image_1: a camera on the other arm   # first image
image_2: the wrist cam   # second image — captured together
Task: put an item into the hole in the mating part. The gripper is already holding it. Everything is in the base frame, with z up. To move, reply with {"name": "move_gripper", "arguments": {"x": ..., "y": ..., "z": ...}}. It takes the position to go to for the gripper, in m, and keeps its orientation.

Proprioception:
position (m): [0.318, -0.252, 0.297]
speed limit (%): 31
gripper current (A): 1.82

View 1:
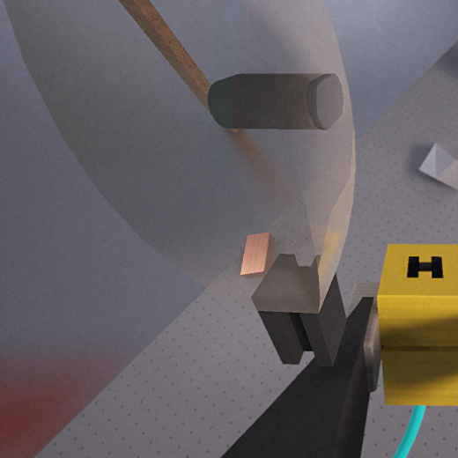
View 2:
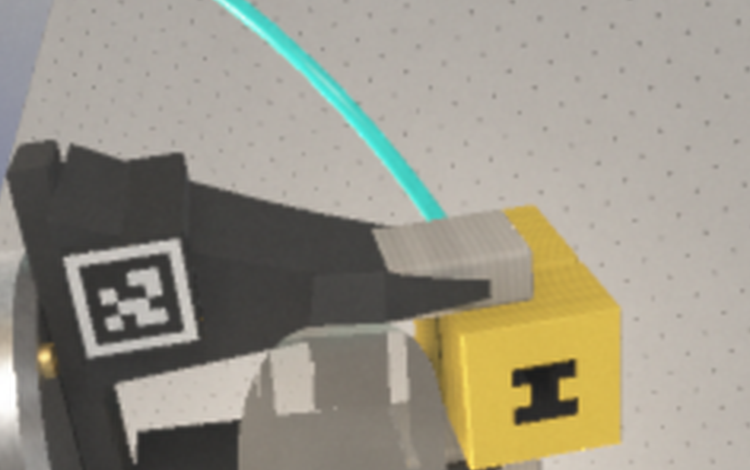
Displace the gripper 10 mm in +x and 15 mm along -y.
{"name": "move_gripper", "arguments": {"x": 0.328, "y": -0.267, "z": 0.297}}
